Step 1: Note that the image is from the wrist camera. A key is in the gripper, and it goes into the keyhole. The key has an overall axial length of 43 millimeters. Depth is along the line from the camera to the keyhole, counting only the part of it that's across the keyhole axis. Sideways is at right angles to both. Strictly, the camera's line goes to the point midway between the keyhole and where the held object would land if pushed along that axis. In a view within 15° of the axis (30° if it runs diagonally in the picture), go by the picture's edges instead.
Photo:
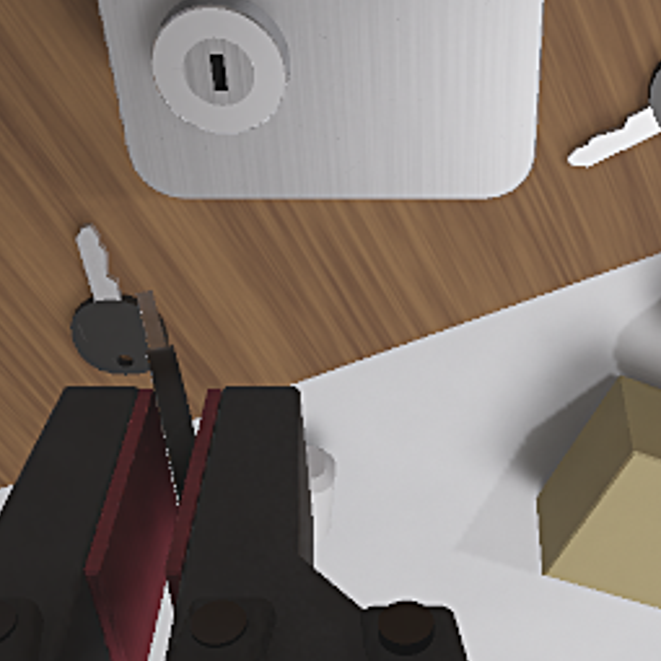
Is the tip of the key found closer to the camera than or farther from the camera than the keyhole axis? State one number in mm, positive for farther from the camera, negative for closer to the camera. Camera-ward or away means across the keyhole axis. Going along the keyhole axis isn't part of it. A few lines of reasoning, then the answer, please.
Tip at (145, 299), keyhole at (218, 72)
Gap along the axis ≈ 66.9 mm
Pushed straight in, it lands at (218, 72)
Its miss has a component of 0.2 px closer to the camera
Scale that way ≈ 5.32 px/mm
Offset = 0.2 / 5.32 = 0.0 mm
Final answer: 0.0
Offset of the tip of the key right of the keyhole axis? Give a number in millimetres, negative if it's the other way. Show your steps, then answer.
Tip at (145, 299), keyhole at (218, 72)
Gap along the axis ≈ 66.9 mm
Pushed straight in, it lands at (218, 72)
Its miss has a component of 0.1 px left
Scale that way ≈ 6.04 px/mm
Offset = 0.1 / 6.04 = 0.0 mm
Final answer: 0.0
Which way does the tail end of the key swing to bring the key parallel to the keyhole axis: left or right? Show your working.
Tip at (145, 299)
30 mm back along its center line: (180, 444)
If it were straight, that would be at (94, 457)
The difference has a component of 77.2 px right
At about 9.26 px/mm, that's 77.2 / 9.26 = 8.3 mm
Its tail end leans asin(8.3 / 30) = 16° that way, so its tip points left
Final answer: Left
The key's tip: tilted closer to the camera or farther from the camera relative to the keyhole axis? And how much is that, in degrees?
Farther, 8°
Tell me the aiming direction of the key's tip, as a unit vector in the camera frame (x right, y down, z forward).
[-0.31, -0.62, 0.72]
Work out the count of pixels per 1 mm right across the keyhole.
6.0
